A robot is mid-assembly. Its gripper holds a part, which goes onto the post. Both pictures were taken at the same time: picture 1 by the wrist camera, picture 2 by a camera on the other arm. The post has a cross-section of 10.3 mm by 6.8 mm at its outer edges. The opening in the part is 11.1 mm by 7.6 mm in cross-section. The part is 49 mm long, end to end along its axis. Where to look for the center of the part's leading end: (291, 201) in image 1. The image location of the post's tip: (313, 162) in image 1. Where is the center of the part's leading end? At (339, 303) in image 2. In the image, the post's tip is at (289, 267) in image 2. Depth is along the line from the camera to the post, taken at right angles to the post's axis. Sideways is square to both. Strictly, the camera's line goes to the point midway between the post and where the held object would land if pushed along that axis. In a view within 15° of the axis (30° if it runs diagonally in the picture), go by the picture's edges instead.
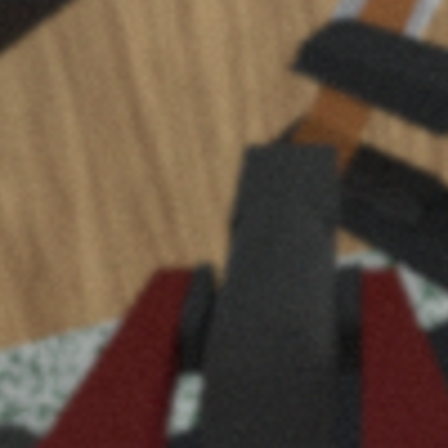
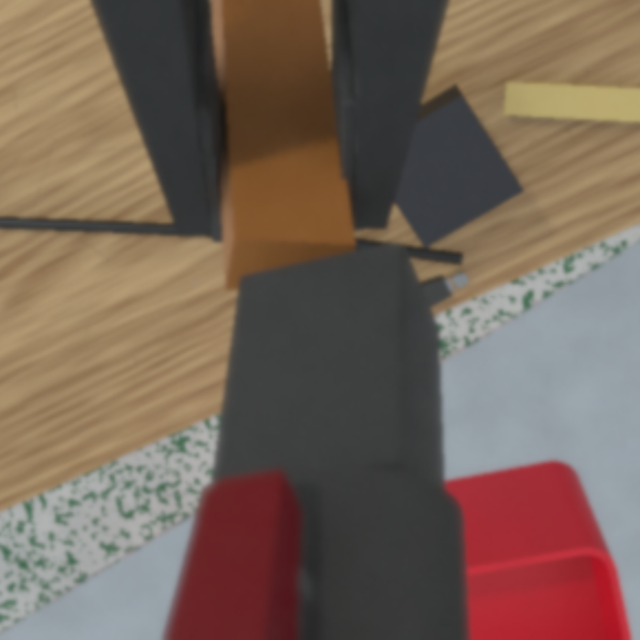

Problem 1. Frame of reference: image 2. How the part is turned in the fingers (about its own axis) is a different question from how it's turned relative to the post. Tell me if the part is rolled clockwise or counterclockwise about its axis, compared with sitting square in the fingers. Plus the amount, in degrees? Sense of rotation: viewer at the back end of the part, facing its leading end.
0 degrees
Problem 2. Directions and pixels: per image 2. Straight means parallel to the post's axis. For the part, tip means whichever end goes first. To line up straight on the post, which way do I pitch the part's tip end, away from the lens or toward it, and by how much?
Toward the lens, 8°
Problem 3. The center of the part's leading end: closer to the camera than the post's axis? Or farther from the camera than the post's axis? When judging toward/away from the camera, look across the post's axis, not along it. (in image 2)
Farther
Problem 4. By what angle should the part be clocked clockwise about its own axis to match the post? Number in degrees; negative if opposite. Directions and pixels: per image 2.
+28
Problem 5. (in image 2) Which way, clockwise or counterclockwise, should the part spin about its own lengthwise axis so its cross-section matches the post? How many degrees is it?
28 degrees clockwise
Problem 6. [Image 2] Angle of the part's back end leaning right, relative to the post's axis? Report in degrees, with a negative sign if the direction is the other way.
-7
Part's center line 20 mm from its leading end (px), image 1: (282, 272)
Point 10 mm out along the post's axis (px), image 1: (296, 199)
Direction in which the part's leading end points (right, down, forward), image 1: [0.00, -0.19, 0.98]
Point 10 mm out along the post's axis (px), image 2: (297, 362)
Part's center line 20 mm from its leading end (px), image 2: (329, 494)
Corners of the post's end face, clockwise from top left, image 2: (233, 238), (355, 244), (341, 296), (225, 290)
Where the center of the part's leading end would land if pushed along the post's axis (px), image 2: (335, 271)
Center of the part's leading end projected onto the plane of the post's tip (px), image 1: (297, 188)
